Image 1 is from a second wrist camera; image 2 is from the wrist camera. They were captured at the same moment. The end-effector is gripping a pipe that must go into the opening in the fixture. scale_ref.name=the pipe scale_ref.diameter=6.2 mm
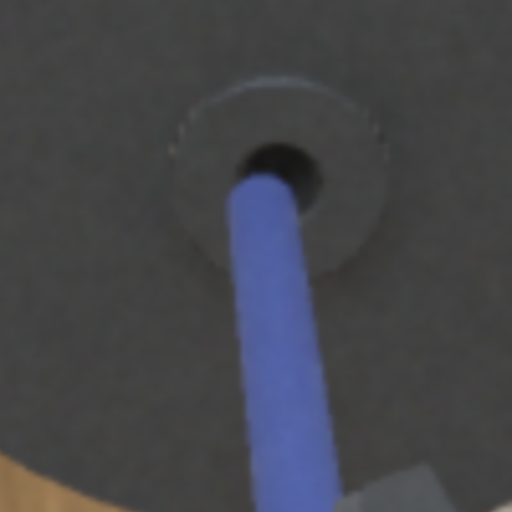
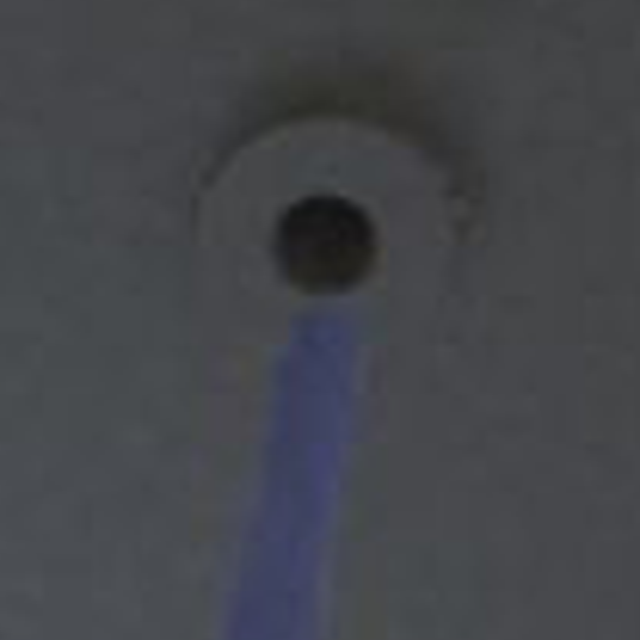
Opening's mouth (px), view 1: [279, 184]
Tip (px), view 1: [261, 208]
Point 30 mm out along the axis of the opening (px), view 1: [278, 320]
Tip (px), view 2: [324, 343]
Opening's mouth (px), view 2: [325, 244]
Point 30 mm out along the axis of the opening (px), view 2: [319, 406]
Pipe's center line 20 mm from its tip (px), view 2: [303, 458]
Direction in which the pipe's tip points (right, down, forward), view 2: [0.11, -0.49, 0.86]
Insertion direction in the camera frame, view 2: [0.05, -0.49, 0.87]
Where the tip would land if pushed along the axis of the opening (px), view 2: [327, 281]
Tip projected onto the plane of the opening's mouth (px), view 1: [262, 158]
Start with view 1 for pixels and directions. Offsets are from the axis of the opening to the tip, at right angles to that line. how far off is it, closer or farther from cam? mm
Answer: closer, 2.7 mm
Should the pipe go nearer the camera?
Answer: No
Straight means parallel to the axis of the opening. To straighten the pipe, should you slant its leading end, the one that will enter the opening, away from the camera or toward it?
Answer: toward
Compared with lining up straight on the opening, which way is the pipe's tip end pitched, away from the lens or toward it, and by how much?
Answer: Away from the lens, 1.5°
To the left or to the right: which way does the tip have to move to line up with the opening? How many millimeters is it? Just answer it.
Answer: Right, 1.7 mm
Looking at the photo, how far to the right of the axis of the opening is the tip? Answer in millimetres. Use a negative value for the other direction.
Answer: -1.7
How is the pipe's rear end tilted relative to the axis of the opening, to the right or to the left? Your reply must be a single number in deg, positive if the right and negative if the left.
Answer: 3.2
